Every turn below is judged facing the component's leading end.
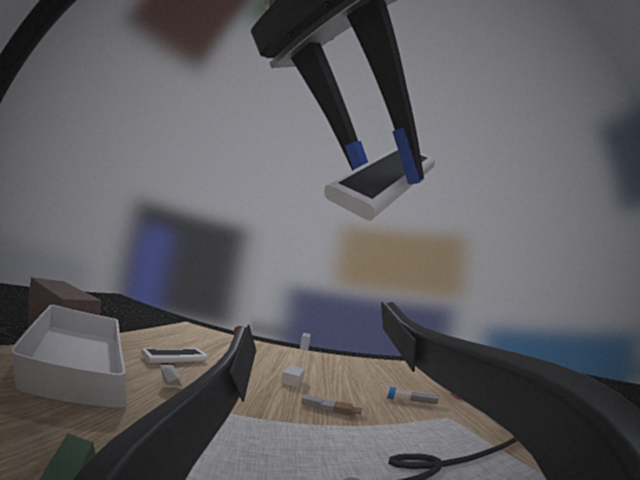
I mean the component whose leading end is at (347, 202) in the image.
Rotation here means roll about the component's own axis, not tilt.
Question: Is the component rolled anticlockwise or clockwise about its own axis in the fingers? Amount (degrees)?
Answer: 31° clockwise
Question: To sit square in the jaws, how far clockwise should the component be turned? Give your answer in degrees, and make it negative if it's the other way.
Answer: -31
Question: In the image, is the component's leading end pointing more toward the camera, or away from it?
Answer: Toward
